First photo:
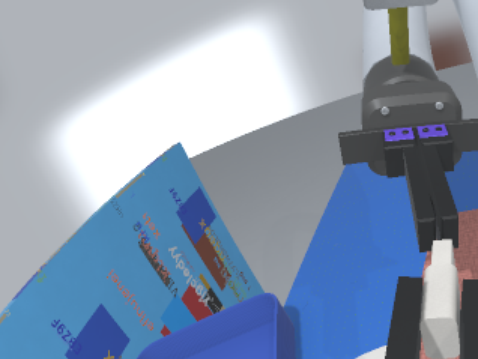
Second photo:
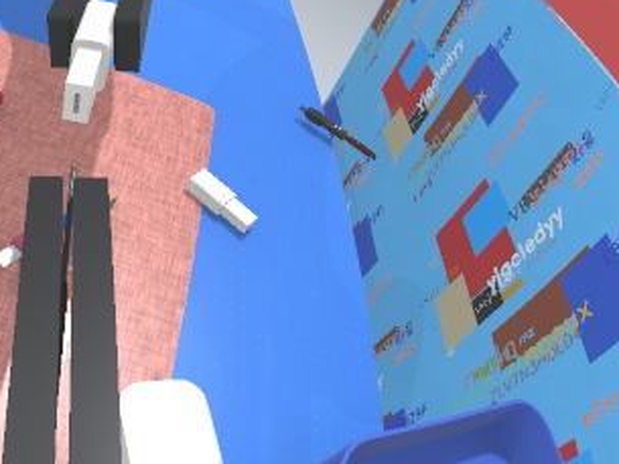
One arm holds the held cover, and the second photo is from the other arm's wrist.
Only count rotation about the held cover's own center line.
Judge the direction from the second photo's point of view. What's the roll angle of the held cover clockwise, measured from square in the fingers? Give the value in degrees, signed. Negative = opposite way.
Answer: 8
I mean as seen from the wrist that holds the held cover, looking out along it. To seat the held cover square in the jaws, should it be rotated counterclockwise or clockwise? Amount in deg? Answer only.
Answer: 8 degrees clockwise
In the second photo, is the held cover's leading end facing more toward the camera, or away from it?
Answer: toward
